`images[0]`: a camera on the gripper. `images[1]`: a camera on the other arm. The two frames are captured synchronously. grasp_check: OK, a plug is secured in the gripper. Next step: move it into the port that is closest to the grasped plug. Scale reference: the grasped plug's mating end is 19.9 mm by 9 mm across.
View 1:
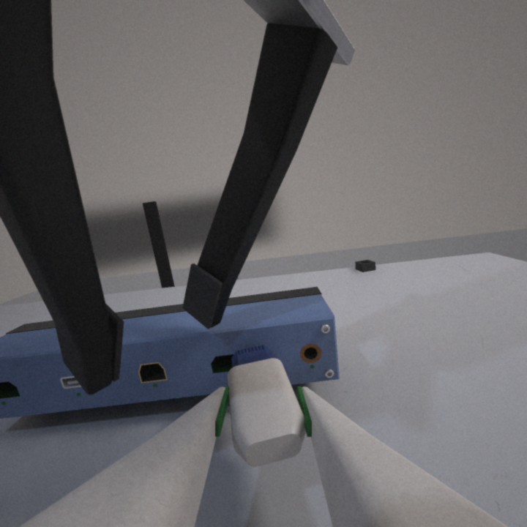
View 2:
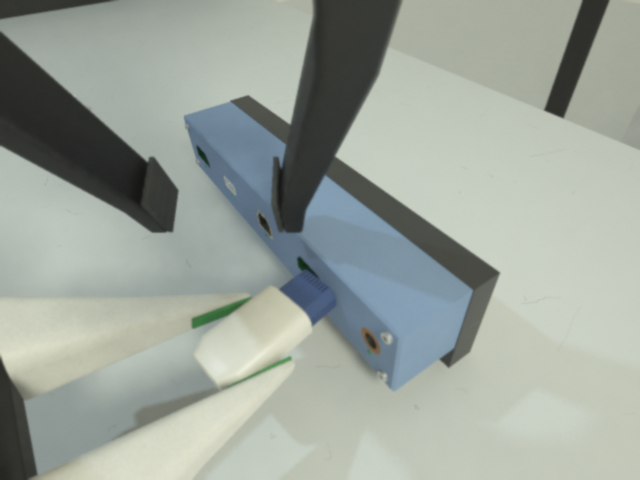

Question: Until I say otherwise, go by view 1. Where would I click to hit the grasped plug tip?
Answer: [251, 355]
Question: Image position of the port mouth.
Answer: [230, 363]
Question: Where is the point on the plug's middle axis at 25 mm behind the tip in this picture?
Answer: [259, 389]
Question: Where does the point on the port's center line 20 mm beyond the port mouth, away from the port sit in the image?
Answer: [225, 389]
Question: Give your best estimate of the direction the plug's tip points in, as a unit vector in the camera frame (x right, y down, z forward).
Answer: [-0.18, -0.23, 0.96]
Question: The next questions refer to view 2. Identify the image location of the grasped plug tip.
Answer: [318, 285]
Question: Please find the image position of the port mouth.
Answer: [309, 273]
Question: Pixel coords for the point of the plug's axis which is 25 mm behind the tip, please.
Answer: [271, 323]
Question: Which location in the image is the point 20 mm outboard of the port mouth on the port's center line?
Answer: [268, 294]
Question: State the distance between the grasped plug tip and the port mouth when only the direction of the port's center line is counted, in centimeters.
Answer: 0.3
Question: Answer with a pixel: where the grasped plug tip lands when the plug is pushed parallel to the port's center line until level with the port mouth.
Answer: [324, 282]
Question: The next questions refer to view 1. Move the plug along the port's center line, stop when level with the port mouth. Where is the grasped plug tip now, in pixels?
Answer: [251, 352]
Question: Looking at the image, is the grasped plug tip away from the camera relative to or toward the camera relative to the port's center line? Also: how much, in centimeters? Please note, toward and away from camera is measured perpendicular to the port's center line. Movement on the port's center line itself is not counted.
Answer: 0.8 cm toward
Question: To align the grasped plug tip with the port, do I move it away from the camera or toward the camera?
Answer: away
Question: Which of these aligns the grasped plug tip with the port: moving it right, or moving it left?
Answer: left
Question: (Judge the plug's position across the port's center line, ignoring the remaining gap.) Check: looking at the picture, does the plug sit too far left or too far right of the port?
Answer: Too far right
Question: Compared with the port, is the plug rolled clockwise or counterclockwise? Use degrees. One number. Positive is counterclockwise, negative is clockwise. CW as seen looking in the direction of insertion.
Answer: -1
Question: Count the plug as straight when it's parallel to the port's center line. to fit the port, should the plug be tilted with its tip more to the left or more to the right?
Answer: right
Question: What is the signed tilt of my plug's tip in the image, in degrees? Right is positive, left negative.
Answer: -10°
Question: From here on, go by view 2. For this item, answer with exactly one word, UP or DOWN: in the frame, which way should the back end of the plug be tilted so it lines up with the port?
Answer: UP
